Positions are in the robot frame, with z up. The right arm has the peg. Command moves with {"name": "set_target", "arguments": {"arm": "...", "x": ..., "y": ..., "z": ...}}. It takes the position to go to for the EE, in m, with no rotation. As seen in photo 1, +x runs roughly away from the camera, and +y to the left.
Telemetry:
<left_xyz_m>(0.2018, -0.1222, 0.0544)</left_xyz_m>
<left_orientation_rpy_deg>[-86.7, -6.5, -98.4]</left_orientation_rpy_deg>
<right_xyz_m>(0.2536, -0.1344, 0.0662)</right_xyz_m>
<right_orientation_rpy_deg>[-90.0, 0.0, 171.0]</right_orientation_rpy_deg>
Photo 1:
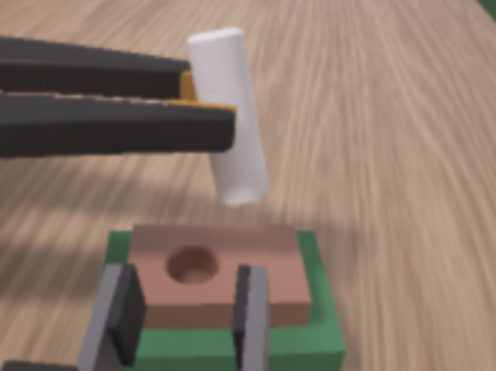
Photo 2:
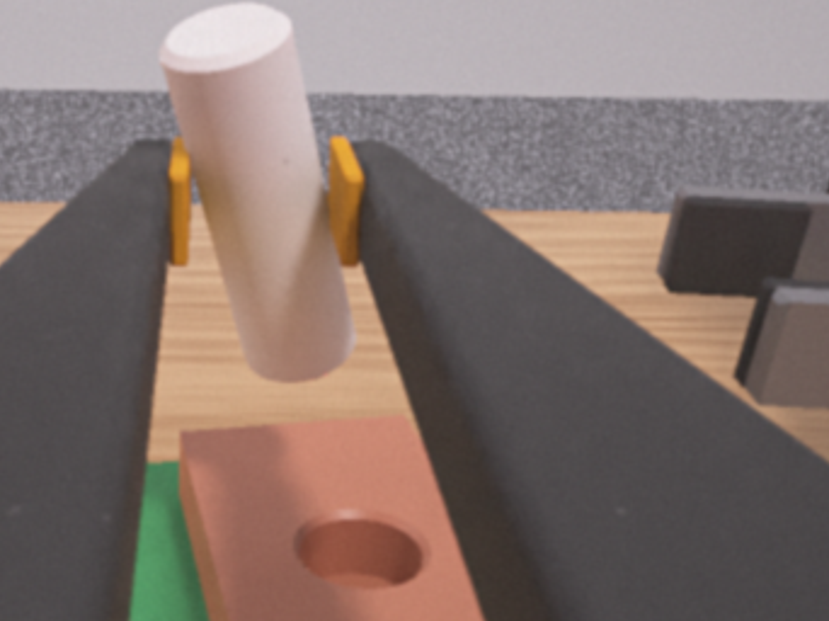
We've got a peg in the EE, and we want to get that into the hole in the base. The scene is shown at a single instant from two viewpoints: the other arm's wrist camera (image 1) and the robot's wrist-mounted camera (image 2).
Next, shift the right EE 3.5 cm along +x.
{"name": "set_target", "arguments": {"arm": "right", "x": 0.2886, "y": -0.1344, "z": 0.0662}}

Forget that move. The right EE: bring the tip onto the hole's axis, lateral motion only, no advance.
{"name": "set_target", "arguments": {"arm": "right", "x": 0.2487, "y": -0.1204, "z": 0.0662}}
